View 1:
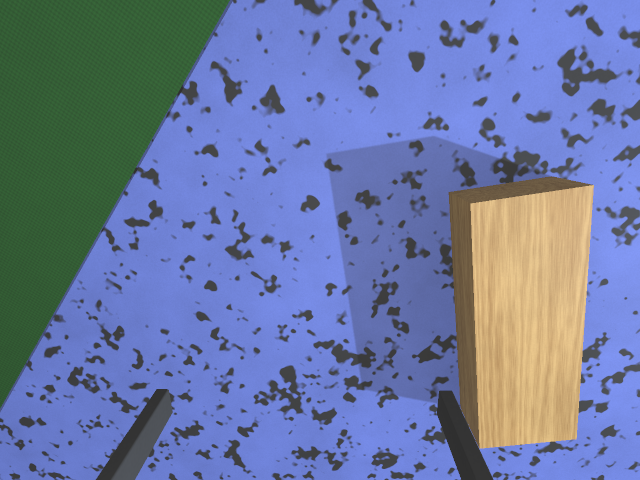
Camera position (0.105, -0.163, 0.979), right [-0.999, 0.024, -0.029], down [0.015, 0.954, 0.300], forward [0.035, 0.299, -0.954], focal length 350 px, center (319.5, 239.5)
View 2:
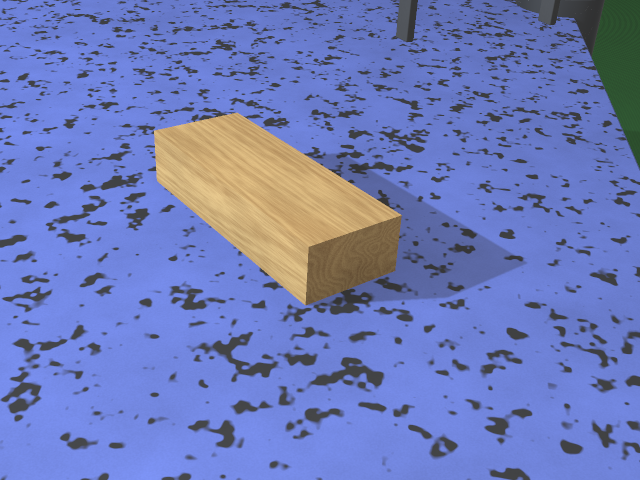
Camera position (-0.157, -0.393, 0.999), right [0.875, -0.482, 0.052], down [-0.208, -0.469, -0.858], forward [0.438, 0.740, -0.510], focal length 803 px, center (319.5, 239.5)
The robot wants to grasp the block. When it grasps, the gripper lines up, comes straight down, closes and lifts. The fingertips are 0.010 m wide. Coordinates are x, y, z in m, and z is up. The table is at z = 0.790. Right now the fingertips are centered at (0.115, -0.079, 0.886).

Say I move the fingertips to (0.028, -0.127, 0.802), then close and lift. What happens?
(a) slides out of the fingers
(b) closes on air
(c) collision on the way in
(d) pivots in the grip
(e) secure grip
e

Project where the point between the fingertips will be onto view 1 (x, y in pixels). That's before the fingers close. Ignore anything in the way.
(483, 200)

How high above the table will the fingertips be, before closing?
0.012 m
